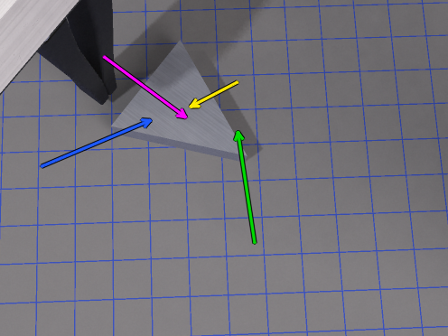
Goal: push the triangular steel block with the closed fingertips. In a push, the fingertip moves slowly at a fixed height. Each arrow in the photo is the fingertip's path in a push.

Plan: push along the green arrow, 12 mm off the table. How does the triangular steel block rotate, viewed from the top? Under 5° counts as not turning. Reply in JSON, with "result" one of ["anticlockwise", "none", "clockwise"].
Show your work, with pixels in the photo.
The push goes from (254, 242) to (237, 132).
In the photo, it goes mostly up.
The center of mass is at (179, 110).
The push's line passes right of the center of mass.
Pushing up, right of the center of mass, turns it counterclockwise.
Answer: {"result": "anticlockwise"}
